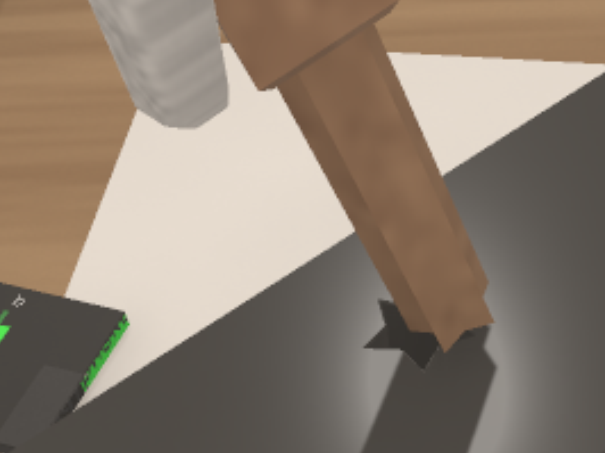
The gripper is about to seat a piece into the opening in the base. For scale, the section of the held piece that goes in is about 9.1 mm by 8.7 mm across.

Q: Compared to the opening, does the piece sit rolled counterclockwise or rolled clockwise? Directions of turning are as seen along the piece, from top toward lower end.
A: clockwise
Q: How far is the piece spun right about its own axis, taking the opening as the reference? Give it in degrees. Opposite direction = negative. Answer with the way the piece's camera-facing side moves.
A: -21
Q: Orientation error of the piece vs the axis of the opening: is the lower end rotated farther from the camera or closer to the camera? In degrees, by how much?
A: 1 degree farther
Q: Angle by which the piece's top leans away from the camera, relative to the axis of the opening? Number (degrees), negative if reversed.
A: -1
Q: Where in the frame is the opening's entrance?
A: [417, 328]
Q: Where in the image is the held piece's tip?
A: [454, 315]
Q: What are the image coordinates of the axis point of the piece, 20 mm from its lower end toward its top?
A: [370, 143]
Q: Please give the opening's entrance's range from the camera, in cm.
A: 12.4 cm
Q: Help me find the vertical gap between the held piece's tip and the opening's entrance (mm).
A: 1.7
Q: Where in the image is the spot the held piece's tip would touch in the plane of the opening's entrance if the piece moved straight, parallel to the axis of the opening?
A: [455, 328]
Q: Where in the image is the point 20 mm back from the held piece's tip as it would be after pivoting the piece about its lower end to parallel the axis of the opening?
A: [446, 125]
